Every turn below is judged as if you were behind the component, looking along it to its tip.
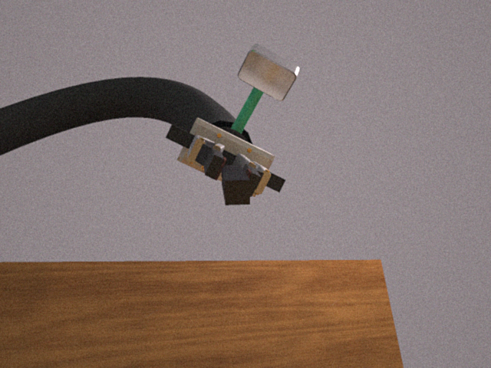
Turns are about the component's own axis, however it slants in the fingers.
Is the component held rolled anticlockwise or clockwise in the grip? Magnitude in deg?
27° clockwise
